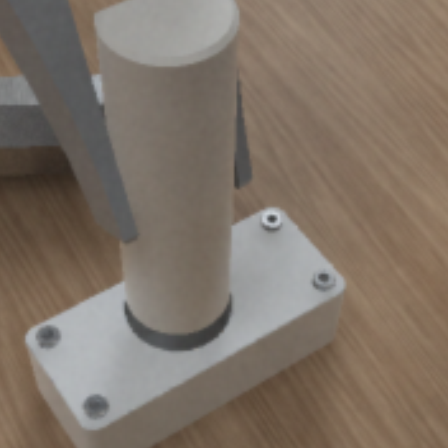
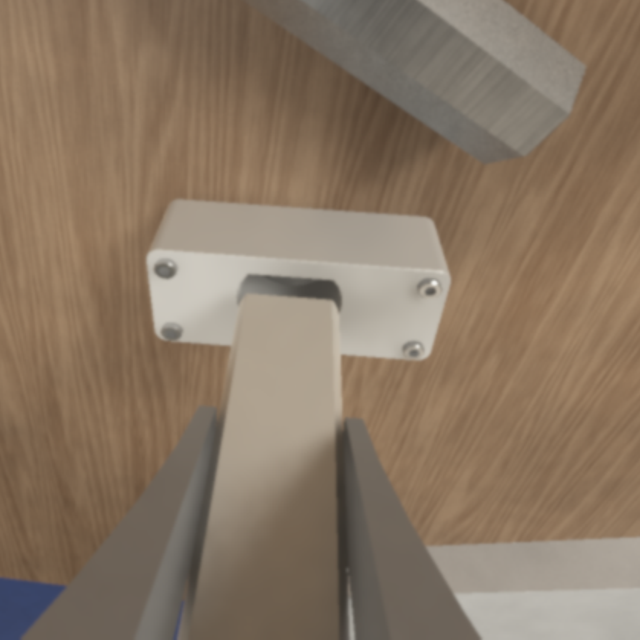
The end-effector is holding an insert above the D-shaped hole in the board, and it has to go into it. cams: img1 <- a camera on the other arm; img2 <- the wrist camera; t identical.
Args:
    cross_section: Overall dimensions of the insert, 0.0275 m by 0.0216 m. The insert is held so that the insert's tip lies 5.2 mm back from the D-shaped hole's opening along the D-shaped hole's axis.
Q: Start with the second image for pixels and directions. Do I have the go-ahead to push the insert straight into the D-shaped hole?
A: Yes. It's lined up and straight, so slide it straight in.
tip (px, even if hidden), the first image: x=177, y=293
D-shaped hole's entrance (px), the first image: x=178, y=304
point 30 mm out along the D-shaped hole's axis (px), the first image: x=175, y=233
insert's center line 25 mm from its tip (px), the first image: x=175, y=232
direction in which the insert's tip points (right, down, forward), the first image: [-0.04, 0.54, 0.84]
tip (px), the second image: x=288, y=314
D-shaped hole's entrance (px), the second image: x=289, y=300
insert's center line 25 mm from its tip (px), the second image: x=282, y=395
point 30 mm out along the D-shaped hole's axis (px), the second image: x=282, y=394
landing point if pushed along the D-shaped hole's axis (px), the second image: x=289, y=300
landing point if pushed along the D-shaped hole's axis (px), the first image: x=178, y=304
